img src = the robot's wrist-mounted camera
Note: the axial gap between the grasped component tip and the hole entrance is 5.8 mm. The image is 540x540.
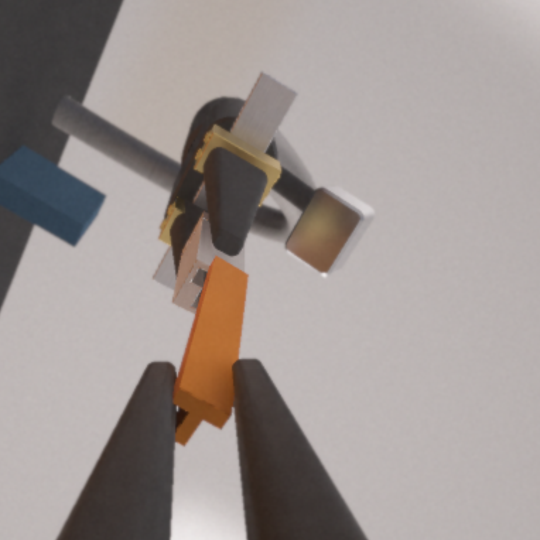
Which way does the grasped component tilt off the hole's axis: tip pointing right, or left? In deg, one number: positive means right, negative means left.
3
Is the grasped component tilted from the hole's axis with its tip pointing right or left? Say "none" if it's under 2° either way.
right
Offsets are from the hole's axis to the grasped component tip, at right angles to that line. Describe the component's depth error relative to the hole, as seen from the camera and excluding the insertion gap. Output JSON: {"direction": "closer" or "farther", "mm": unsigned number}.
{"direction": "closer", "mm": 7.6}
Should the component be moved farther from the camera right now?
Yes
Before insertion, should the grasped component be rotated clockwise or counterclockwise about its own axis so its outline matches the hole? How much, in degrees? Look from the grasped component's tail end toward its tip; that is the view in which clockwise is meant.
1° counterclockwise
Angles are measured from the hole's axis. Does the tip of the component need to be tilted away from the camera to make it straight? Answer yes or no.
no
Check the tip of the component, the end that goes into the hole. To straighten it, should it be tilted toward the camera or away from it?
Toward the camera
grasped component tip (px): (222, 280)
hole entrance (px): (207, 294)
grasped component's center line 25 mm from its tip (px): (216, 310)
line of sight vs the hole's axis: 24°
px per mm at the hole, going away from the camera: 2.9
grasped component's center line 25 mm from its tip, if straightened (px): (220, 316)
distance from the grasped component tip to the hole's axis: 8.8 mm
